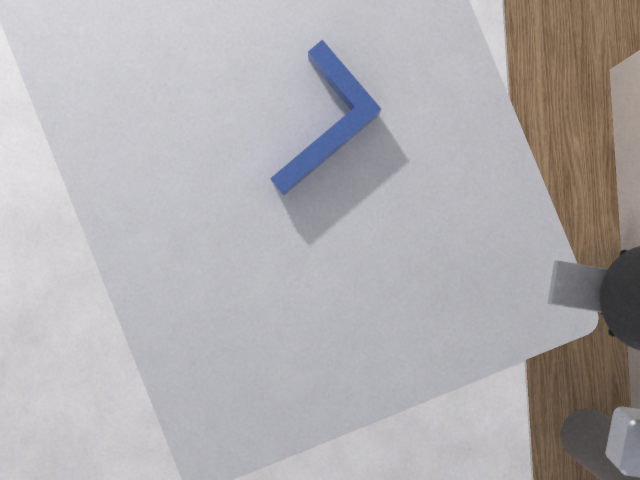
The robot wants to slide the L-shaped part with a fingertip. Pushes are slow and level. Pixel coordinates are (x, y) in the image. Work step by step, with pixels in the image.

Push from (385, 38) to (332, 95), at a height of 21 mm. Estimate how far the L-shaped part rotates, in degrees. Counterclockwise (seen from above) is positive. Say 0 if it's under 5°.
Center of mass: (330, 121)
Looking along the push, its line passes 13 mm right of the center of mass.
Pushing on the right turns it counterclockwise.
Answer: 9
